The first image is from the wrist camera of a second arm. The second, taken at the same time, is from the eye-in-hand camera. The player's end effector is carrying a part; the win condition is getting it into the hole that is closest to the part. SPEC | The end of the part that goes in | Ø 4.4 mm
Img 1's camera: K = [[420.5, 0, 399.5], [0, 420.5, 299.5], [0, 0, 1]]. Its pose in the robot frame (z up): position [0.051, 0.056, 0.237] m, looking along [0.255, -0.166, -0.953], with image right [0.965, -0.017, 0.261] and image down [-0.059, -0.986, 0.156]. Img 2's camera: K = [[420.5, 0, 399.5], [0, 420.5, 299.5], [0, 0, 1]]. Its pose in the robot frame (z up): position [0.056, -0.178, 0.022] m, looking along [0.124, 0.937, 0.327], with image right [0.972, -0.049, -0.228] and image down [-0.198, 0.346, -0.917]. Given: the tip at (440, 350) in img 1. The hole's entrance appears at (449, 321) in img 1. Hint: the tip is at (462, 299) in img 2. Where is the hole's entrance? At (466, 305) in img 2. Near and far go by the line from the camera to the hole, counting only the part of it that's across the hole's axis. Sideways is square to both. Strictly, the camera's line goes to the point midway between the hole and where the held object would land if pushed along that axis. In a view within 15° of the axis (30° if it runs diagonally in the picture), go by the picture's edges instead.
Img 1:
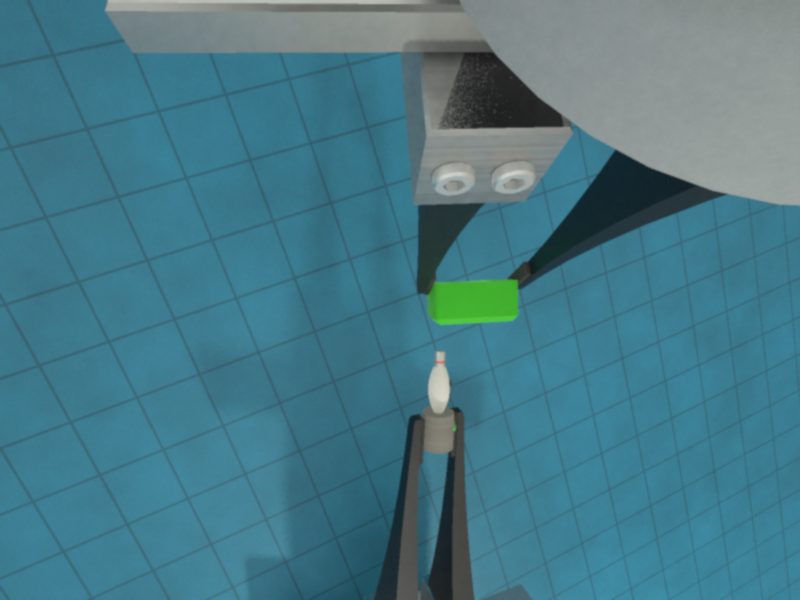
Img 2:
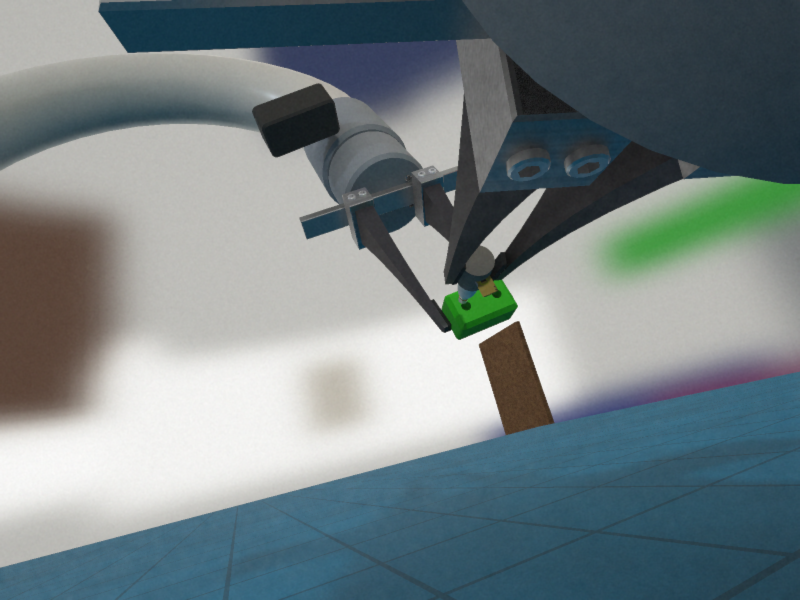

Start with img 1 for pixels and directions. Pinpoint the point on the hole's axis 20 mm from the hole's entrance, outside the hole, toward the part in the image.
(451, 370)
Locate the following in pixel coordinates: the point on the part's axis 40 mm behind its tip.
(437, 443)
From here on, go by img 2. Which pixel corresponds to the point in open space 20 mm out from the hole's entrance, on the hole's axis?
(473, 287)
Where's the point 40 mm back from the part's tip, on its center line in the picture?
(477, 261)
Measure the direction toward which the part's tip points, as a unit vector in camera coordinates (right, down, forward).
[0.00, 0.37, 0.93]
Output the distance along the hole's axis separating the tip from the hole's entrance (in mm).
12 mm
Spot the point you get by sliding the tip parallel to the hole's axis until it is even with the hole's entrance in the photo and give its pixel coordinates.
(459, 310)
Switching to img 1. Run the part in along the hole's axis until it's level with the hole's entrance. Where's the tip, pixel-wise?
(438, 322)
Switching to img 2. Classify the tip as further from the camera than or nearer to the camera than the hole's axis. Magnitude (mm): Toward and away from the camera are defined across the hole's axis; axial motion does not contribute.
Nearer, 4 mm
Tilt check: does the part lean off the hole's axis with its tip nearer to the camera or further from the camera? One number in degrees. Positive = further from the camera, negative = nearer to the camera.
5
